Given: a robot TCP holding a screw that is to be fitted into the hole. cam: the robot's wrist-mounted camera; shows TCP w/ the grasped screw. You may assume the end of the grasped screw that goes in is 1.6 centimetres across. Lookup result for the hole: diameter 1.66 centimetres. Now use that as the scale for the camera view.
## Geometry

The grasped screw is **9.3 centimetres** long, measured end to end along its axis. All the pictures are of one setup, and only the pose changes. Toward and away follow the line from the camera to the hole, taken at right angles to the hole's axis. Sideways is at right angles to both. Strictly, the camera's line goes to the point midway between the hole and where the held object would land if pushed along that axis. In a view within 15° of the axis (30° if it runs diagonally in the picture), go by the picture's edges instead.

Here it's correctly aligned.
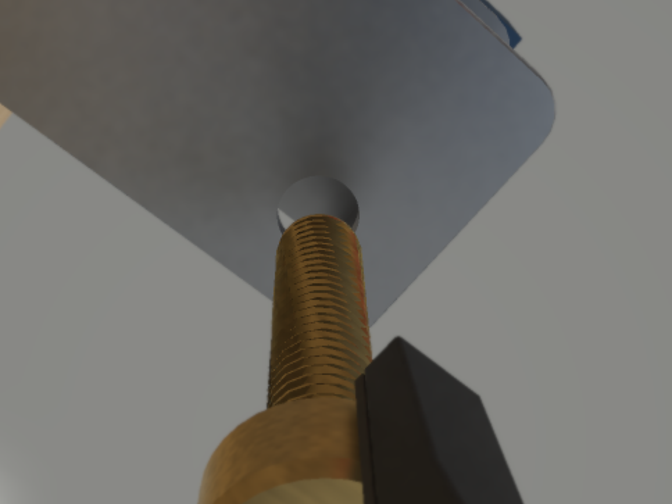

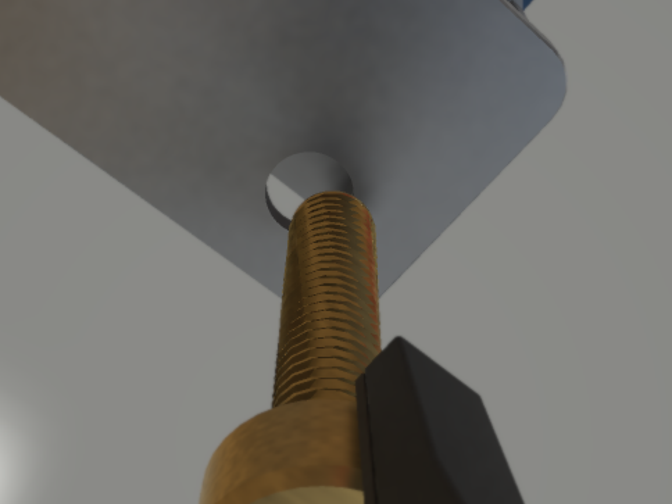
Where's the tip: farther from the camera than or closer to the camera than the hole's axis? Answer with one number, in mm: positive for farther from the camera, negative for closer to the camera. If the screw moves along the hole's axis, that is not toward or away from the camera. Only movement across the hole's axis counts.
3.4
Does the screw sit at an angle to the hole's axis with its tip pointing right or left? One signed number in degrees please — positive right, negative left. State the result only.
0.3

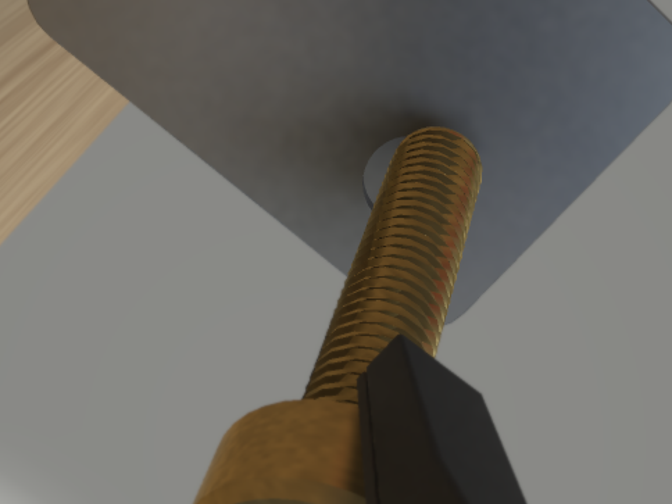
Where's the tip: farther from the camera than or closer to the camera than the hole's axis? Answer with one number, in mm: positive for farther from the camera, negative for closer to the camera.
-3.2
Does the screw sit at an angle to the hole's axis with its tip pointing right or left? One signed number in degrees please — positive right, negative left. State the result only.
12.0

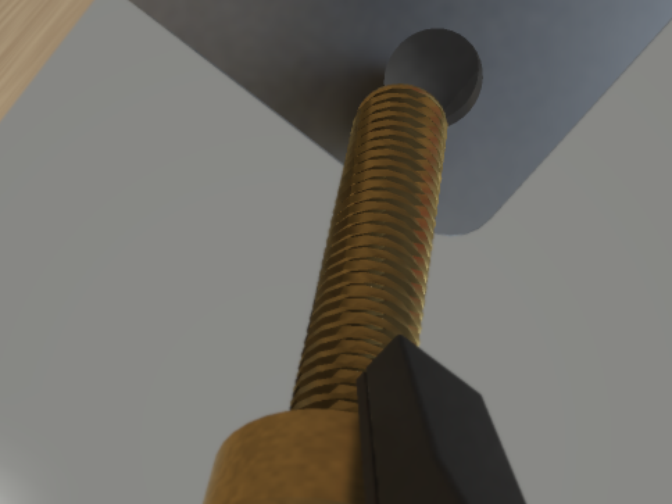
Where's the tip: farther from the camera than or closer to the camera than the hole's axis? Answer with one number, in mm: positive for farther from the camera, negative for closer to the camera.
3.9
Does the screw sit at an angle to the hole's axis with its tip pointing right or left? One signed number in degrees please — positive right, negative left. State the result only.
14.6

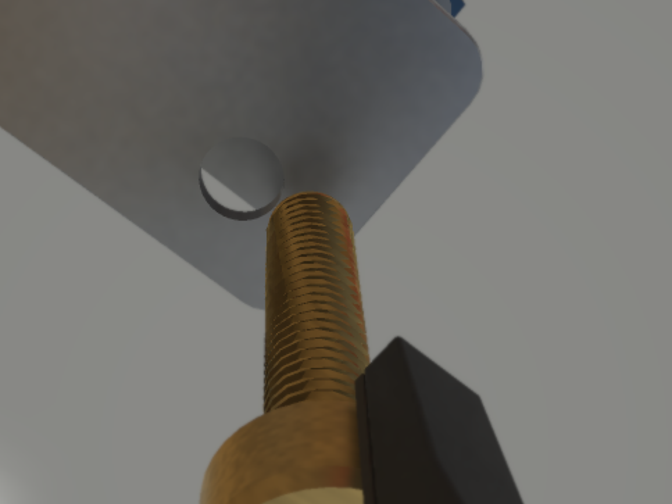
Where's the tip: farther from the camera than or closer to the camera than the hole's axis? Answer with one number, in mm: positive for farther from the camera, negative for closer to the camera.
2.7
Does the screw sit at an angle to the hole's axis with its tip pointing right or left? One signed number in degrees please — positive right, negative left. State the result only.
-2.1

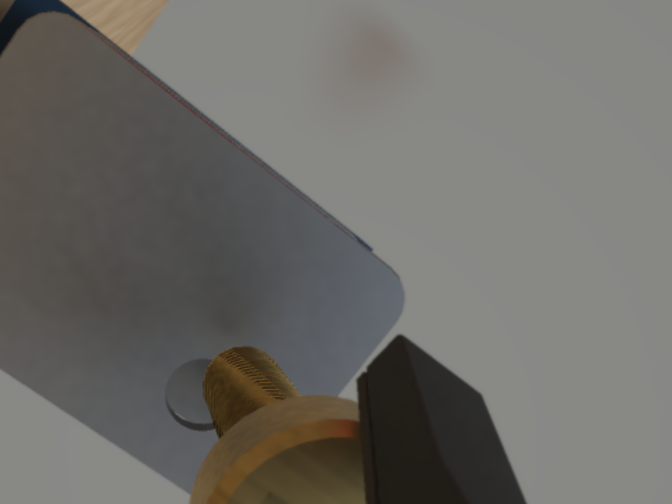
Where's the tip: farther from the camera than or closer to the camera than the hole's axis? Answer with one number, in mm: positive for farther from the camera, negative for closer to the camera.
-8.5
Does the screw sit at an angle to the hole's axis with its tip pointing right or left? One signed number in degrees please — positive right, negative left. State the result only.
-3.3

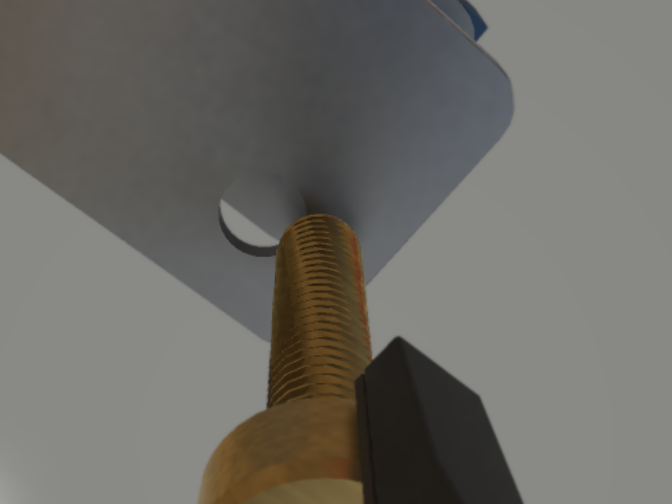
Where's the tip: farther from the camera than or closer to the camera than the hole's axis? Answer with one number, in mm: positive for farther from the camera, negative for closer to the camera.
4.7
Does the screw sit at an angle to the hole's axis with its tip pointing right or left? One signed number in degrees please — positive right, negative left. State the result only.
0.0

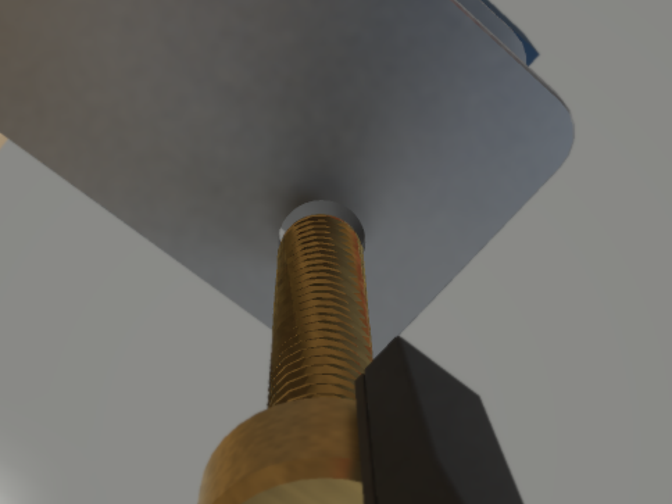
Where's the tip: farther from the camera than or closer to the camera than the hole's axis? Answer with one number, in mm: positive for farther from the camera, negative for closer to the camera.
-0.1
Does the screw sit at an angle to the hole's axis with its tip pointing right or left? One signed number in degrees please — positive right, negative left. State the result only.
-0.7
